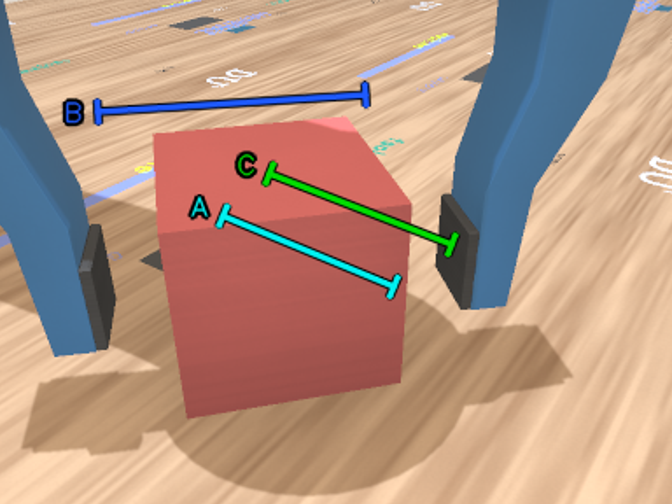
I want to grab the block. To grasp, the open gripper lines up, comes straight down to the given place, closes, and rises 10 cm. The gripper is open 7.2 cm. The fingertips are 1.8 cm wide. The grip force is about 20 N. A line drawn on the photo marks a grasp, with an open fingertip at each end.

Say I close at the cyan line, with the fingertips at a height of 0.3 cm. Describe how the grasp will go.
A finger catches its edge, and pushes it aside.
